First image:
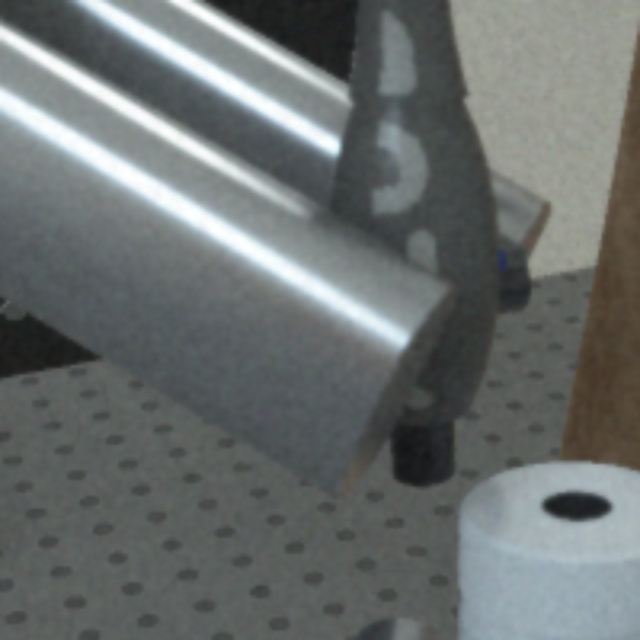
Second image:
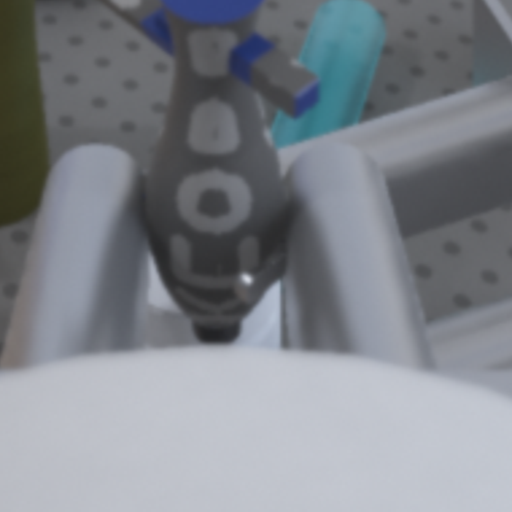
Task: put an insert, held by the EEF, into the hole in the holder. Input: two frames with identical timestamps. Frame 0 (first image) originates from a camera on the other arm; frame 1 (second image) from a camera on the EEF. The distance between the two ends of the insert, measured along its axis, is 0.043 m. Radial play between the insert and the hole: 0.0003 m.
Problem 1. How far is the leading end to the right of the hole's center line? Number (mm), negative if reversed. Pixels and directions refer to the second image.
1.8
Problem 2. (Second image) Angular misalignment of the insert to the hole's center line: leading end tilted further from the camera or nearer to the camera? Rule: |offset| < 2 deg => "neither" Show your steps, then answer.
If it were straight, the insert would be seen about 35° from end-on
It's seen about 34° from end-on
Its rear end leans 35 - 34 = 1° nearer to the camera, so its leading end points further from the camera
Final answer: neither
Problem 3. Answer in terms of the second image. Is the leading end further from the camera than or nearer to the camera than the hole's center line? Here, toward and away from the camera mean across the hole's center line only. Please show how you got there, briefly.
The second image: leading end at (217, 327), hole at (193, 242)
The first image: leading end at (423, 473), hole at (576, 506)
Let g be the gap along the axis, d the offset away from the second image's camera, and s the offset to the right in the second image
s ≈ 1.8 mm
In the second image it looks -7.6 mm out along the axis: 0.62 g + 0.78 d - 0.01 s = -7.6
In the first image it looks 2.0 mm out along the axis: 0.91 g - 0.09 d - 0.4 s = 2.0
Solving: g = 1.9 mm, d = -11.2 mm
Final answer: nearer
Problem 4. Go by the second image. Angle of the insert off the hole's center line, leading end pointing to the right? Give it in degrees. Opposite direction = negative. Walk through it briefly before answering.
Leading end at (217, 327)
30 mm back along its center line: (214, 106)
If it were straight, that would be at (205, 97)
The difference has a component of 7.9 px to the right
At about 12.53 px/mm, that's 7.9 / 12.53 = 0.6 mm
Its rear end leans asin(0.6 / 30) = 1° that way, so its leading end points to the left
Final answer: -1
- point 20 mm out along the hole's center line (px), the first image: (584, 242)
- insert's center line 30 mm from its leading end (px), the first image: (406, 67)
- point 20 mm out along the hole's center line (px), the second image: (184, 101)
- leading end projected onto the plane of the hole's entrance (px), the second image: (217, 339)
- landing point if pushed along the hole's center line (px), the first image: (424, 497)
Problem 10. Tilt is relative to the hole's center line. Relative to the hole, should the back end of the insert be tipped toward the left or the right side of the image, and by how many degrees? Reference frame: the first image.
Toward the right side, 2 degrees
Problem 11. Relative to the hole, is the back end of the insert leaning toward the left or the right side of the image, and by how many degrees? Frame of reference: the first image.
Toward the left side, 2 degrees
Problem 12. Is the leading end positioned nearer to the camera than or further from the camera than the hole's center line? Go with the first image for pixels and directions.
further
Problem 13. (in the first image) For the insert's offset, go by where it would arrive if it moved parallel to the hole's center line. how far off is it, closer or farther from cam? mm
farther, 1.3 mm
